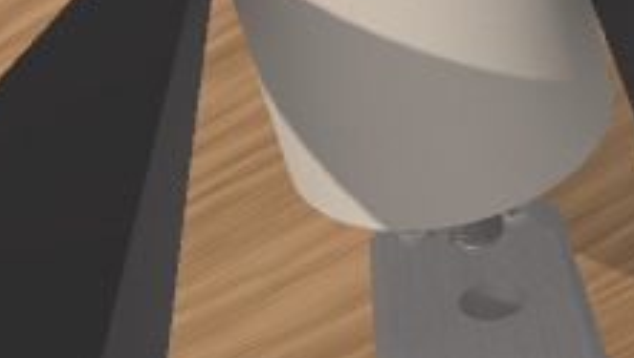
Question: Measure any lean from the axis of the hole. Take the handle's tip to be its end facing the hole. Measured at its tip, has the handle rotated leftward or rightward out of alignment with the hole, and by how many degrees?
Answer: Rightward, 4°

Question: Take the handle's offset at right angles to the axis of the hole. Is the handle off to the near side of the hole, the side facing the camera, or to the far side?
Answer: far

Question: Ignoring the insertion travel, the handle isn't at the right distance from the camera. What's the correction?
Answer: Bring it closer to the camera.

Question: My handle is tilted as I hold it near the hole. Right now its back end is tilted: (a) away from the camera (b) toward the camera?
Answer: b

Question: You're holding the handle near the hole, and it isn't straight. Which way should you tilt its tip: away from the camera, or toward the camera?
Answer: toward
